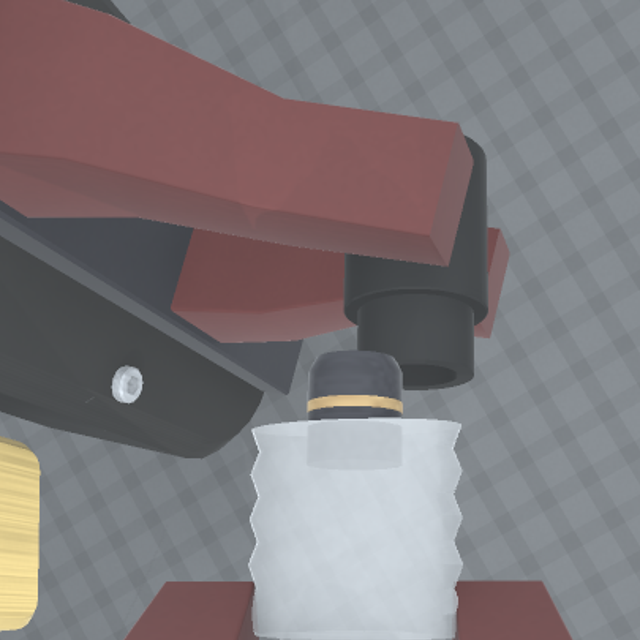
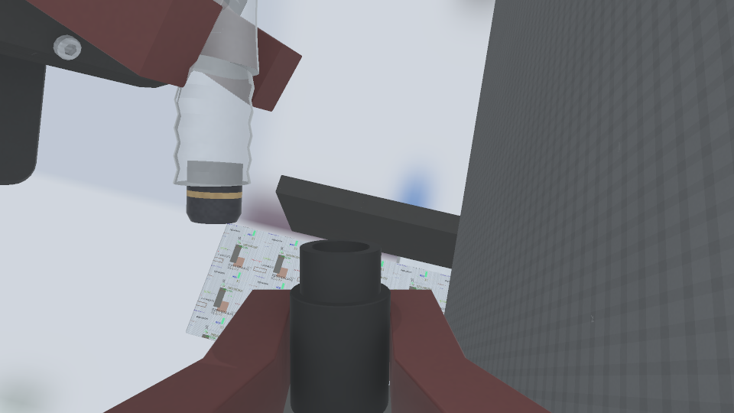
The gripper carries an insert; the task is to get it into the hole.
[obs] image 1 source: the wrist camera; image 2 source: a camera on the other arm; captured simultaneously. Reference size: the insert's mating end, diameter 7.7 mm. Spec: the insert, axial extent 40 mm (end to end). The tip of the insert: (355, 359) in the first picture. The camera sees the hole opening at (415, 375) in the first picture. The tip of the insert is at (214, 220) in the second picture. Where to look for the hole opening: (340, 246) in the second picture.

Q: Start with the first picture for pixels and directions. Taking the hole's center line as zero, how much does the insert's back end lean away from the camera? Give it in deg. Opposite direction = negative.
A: 3

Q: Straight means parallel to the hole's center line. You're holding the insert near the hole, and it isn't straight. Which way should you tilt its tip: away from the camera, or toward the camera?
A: away

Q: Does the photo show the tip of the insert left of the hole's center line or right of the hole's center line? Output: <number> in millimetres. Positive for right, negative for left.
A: -5.5

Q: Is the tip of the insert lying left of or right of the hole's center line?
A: Left

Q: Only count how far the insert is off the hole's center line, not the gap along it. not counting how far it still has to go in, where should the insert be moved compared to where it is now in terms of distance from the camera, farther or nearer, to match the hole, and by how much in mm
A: farther, 18.0 mm

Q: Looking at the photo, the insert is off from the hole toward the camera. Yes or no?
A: Yes

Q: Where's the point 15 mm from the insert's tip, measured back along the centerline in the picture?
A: (354, 544)

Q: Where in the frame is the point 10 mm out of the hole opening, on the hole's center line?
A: (414, 471)

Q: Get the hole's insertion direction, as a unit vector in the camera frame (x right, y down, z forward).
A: [0.01, -0.98, 0.21]

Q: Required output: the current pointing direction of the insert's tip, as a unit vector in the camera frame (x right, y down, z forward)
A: [0.00, -0.99, 0.16]

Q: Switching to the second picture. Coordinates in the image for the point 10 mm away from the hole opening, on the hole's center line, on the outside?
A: (341, 179)

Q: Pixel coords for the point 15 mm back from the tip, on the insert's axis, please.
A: (216, 118)

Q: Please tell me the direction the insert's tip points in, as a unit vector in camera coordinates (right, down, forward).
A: [-0.06, 0.99, 0.10]

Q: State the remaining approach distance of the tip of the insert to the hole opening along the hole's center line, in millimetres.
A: 3.6 mm

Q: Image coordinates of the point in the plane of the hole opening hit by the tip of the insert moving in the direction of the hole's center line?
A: (214, 244)

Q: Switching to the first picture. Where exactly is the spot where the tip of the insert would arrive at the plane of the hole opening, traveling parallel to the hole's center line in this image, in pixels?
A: (356, 317)
